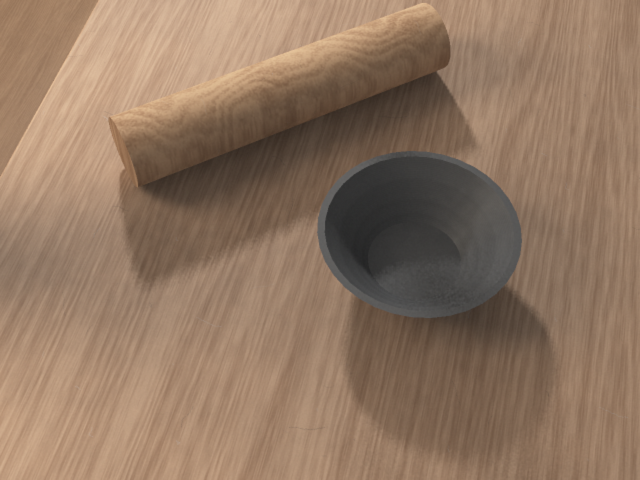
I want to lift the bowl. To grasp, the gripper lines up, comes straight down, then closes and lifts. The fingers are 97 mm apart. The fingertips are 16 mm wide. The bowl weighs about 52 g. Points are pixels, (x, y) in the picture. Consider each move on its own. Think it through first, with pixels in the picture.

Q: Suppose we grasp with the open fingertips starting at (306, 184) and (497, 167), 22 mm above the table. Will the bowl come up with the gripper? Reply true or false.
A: Way in: clear.
The fingers overlap it by 8 mm from their tips.
They meet a corner or a slope.
That's too steep for friction to hold.
Answer: false

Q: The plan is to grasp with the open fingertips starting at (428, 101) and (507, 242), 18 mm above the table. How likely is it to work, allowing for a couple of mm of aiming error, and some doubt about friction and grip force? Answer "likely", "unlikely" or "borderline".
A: Way in: a finger hits the bowl at (514, 240).
Answer: unlikely

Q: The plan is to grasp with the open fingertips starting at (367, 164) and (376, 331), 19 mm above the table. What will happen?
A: Way in: clear.
The fingers overlap it by 11 mm from their tips.
Width at the pads: 90 mm
Once gripped, the pads press on it about 10° from head-on.
Weight: about 52 g
Center of mass: (416, 249), 22 mm horizontally from the middle of where it's gripped
The pads can hold that.
Answer: It's held firmly, and lifts cleanly.
